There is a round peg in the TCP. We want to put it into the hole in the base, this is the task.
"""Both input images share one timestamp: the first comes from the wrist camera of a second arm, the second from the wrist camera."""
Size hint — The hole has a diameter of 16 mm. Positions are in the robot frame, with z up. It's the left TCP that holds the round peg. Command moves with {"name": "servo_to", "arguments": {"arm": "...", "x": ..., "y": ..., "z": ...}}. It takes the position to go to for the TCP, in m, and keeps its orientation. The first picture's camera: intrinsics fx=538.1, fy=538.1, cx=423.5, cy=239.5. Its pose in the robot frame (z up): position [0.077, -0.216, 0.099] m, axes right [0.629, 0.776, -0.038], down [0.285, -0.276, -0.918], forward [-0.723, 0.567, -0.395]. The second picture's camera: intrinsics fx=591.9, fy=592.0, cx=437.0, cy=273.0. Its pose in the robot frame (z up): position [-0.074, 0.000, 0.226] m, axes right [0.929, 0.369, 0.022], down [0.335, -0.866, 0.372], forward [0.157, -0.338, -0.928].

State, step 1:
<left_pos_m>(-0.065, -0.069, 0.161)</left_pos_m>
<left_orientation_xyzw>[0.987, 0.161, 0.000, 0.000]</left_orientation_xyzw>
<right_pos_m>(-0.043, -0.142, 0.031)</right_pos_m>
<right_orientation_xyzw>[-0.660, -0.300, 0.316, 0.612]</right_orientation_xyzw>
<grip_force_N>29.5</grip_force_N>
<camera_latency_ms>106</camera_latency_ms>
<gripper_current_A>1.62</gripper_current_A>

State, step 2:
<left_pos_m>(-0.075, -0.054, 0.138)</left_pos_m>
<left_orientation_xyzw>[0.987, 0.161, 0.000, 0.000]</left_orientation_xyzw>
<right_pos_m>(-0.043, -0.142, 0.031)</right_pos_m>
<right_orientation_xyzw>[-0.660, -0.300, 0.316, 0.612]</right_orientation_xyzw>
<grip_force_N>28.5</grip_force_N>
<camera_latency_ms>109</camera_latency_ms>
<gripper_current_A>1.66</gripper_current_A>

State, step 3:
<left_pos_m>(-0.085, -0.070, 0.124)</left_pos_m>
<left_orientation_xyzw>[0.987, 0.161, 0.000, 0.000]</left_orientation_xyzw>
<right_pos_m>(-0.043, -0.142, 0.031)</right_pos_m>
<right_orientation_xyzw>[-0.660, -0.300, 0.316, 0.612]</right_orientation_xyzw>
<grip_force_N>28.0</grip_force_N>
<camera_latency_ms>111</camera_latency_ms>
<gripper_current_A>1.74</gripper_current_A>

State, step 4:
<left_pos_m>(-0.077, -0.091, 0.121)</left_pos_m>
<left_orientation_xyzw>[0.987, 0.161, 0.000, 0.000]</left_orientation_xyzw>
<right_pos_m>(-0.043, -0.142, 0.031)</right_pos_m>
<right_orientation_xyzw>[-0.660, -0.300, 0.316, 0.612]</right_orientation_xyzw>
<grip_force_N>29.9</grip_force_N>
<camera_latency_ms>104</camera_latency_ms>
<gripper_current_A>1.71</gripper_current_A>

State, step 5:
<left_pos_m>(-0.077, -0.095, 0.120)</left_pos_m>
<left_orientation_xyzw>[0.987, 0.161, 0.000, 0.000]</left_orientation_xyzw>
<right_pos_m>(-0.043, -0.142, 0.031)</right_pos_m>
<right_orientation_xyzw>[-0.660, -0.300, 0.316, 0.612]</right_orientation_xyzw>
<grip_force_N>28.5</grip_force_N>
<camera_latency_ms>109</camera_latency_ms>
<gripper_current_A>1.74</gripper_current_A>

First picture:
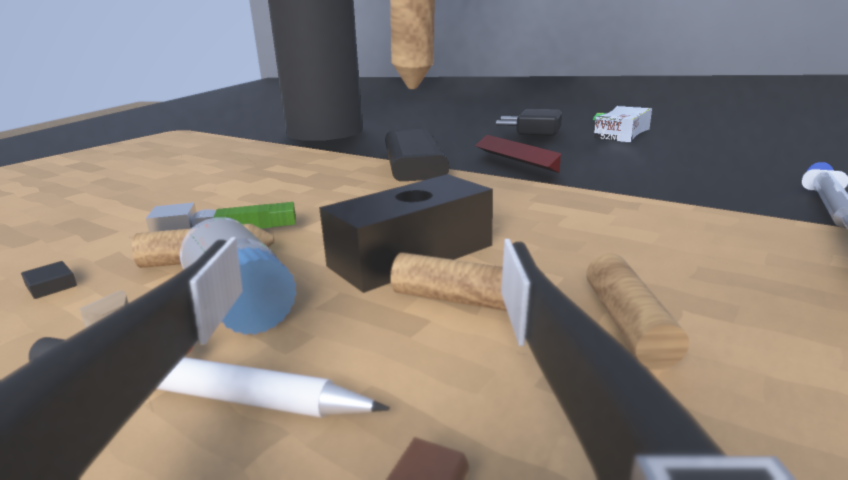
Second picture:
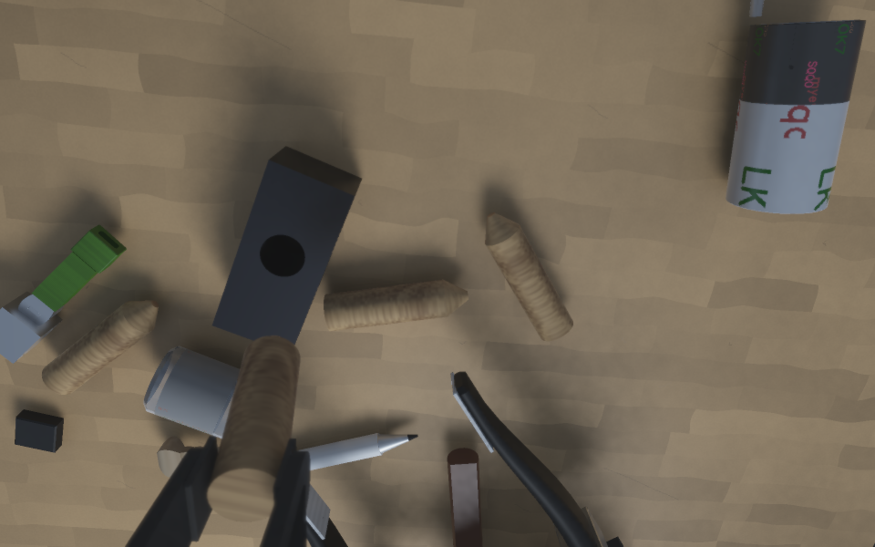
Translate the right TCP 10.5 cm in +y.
{"name": "servo_to", "arguments": {"arm": "right", "x": -0.043, "y": -0.037, "z": 0.031}}
